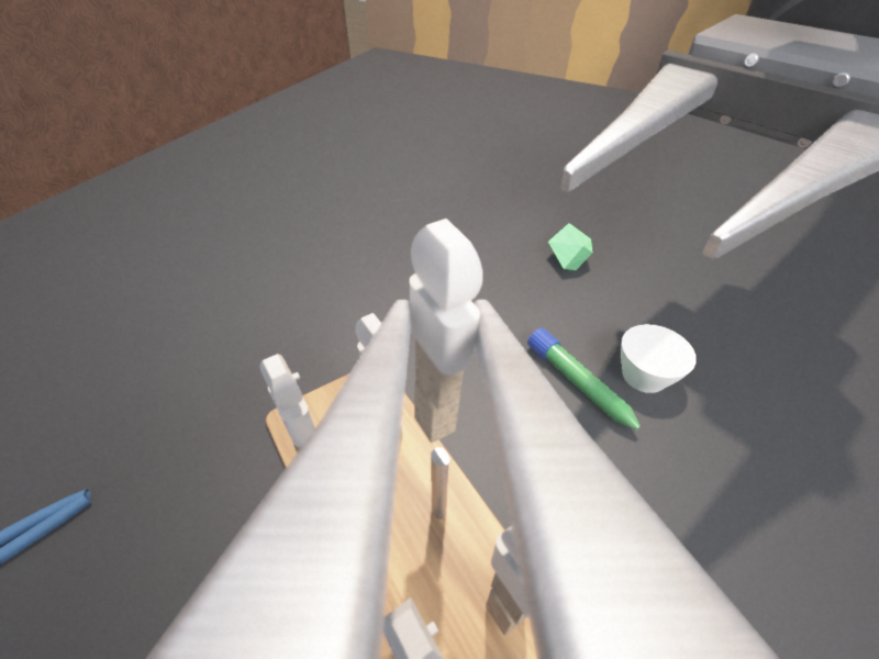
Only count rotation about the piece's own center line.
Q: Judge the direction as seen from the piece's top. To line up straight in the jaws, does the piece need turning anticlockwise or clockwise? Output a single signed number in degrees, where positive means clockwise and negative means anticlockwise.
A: 31

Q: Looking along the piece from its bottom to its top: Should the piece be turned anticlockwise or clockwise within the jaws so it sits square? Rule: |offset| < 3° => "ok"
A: anticlockwise
